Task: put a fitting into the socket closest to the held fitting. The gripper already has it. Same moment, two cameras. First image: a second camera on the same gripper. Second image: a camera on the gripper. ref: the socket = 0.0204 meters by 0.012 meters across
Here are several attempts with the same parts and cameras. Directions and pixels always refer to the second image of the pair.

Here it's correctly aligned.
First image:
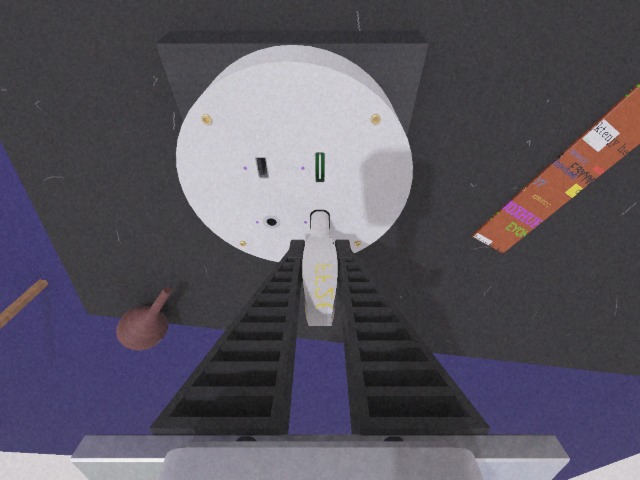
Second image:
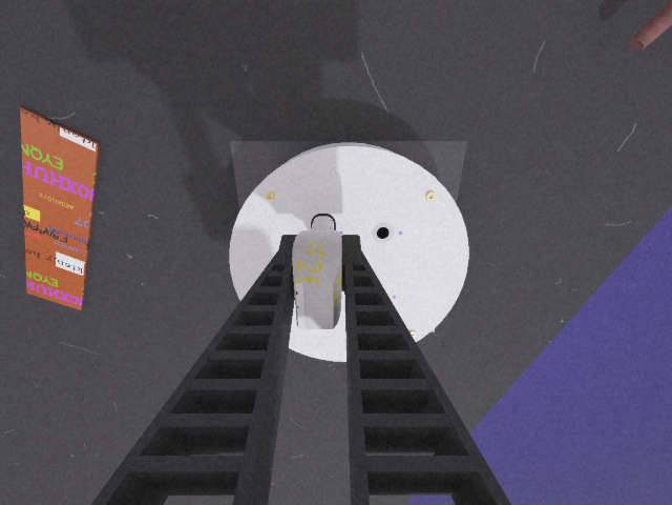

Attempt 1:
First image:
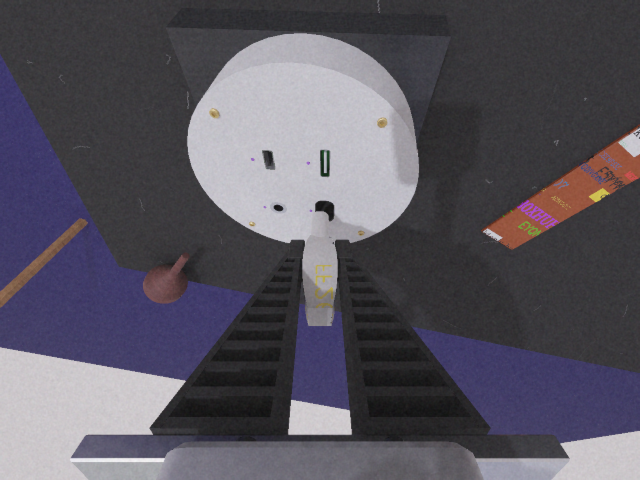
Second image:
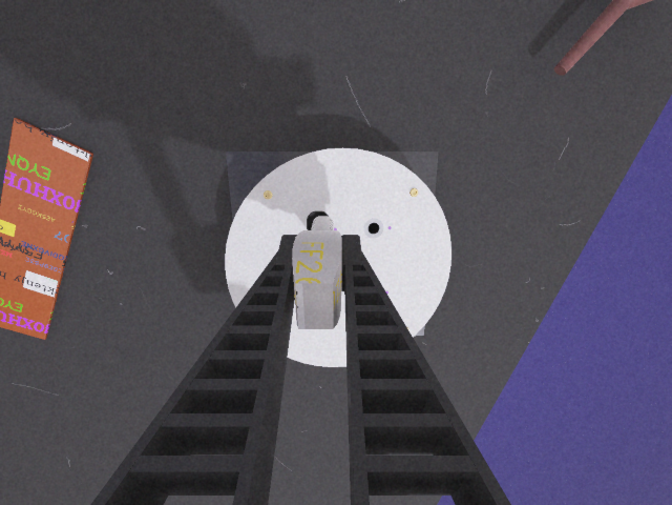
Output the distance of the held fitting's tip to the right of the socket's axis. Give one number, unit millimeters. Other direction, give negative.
2
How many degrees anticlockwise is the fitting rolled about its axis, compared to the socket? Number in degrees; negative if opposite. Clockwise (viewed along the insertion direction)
0.0
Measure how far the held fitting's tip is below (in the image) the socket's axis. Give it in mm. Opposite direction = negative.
0
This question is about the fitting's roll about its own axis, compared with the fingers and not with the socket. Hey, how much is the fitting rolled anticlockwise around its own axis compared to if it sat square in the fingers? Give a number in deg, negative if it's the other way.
0.0
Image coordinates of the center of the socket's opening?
(318, 230)

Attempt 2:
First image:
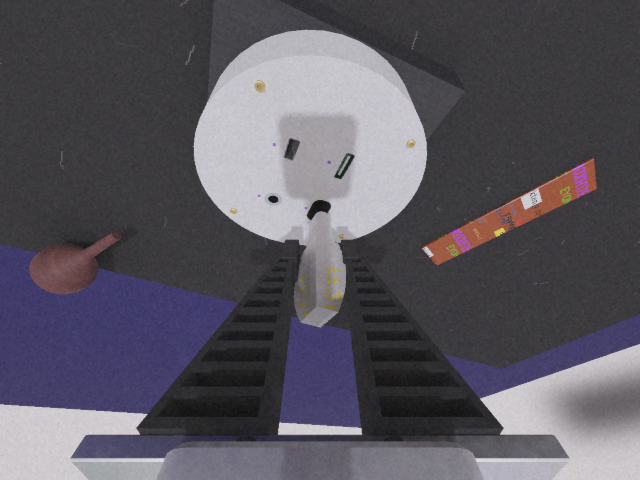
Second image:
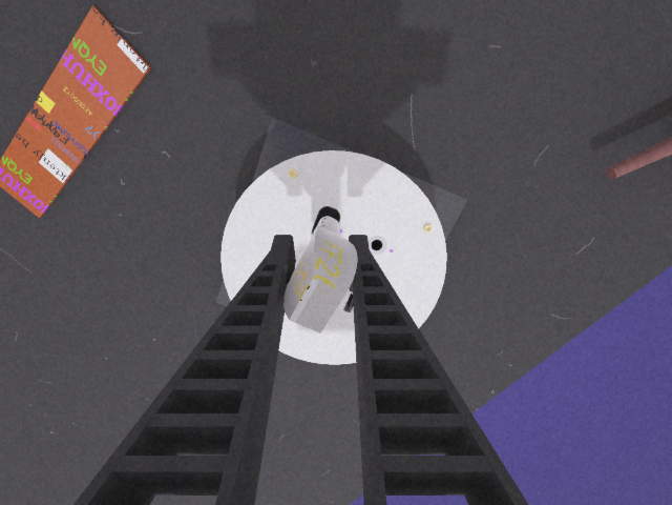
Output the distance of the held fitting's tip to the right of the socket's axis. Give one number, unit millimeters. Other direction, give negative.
0
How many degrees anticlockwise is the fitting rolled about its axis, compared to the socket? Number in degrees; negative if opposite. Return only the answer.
-6.7
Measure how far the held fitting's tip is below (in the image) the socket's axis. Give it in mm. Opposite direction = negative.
2
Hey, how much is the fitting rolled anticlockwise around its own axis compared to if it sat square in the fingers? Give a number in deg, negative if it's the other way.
-28.3
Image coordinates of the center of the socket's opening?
(325, 225)

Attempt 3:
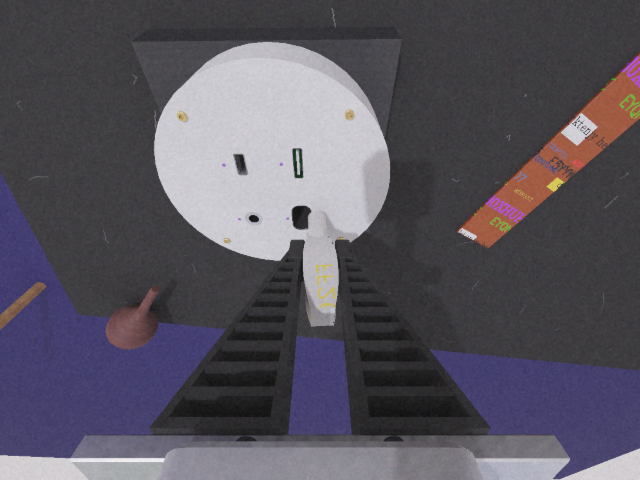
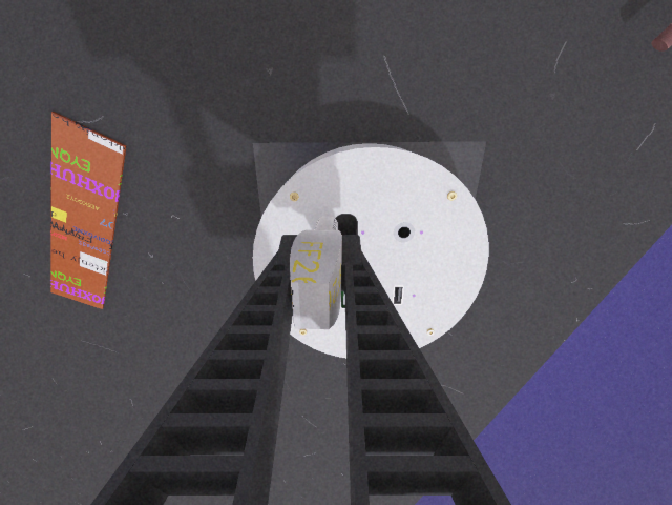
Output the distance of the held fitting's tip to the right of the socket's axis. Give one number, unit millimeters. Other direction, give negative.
-10
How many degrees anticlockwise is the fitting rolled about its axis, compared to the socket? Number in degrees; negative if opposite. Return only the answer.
-0.4
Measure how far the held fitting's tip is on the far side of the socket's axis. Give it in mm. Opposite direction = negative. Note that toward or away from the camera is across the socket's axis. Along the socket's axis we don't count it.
-1
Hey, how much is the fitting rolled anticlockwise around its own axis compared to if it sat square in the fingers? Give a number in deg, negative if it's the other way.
0.0
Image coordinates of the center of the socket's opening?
(345, 232)
